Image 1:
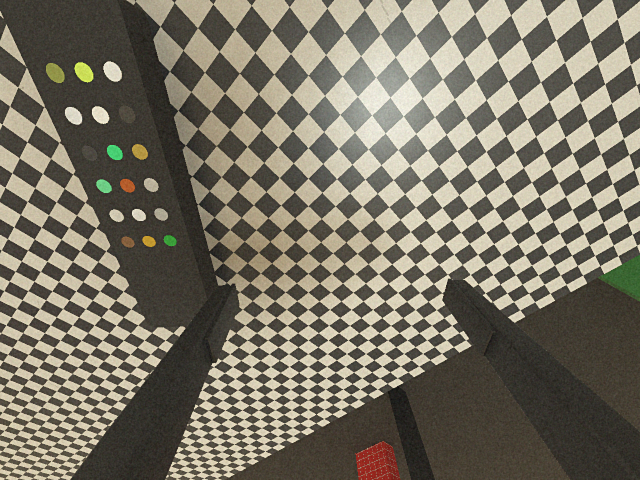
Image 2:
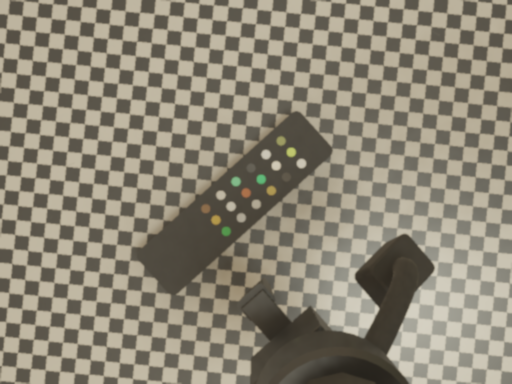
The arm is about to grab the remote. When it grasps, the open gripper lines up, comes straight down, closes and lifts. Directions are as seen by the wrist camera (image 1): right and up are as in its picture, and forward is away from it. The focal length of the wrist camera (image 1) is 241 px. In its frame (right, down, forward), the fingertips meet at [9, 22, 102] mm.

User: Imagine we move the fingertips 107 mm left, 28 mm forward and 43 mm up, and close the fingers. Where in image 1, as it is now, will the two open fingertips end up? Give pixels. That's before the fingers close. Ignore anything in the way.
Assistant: [56, 203] and [221, 200]

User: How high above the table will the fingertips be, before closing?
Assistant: 16 mm

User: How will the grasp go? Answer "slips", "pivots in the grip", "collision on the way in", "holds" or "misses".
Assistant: holds

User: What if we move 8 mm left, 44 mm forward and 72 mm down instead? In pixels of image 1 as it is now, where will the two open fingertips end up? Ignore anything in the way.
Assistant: [249, 397] and [394, 393]

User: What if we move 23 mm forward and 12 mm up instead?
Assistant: [253, 260] and [422, 257]

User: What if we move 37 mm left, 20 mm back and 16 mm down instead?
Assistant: [110, 353] and [368, 346]

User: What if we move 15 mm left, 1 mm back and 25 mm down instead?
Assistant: [201, 355] and [410, 349]

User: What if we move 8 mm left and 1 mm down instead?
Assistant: [218, 296] and [425, 292]

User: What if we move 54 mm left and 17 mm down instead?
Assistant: [111, 333] and [319, 328]

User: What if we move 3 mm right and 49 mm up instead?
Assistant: [244, 177] and [451, 174]
